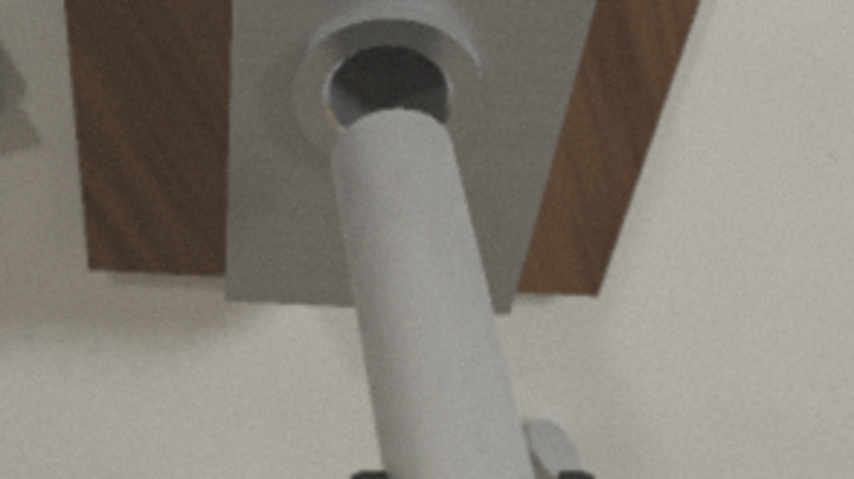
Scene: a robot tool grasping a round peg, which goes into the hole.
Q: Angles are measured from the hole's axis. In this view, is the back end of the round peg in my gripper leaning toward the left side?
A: No
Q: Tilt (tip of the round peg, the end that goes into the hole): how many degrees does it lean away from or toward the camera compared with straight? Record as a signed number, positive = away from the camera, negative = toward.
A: -2°
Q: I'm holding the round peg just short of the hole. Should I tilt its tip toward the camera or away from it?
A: Away from the camera.
